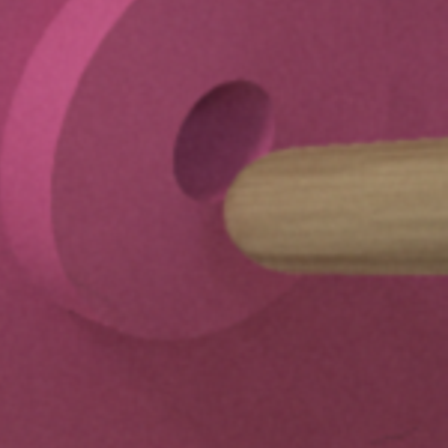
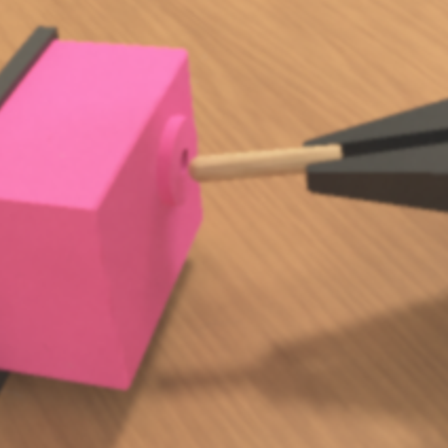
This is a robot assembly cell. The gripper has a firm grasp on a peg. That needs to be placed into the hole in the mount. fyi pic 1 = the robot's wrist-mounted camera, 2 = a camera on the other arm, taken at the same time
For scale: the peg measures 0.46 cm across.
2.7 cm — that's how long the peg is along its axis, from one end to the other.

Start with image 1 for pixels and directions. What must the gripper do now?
Tilt the peg's rear end 17 deg down in the image and 5 deg farther from the camera, pivoting on its tip. Move the peg 2.3 mm up in the image and 0.6 mm closer to the camera. Then push it straight in.
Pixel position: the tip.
[243, 212]
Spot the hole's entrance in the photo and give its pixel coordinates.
[224, 141]
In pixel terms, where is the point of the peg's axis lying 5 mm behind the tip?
[371, 208]
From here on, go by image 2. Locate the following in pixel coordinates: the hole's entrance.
[184, 161]
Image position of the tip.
[188, 170]
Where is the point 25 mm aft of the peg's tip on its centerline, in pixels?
[330, 158]
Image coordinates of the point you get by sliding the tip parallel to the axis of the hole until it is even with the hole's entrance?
[180, 169]
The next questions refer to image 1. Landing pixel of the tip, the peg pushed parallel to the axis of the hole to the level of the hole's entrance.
[211, 202]
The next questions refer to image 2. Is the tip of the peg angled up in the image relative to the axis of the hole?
No
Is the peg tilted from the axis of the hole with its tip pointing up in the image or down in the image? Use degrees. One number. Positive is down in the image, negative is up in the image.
11
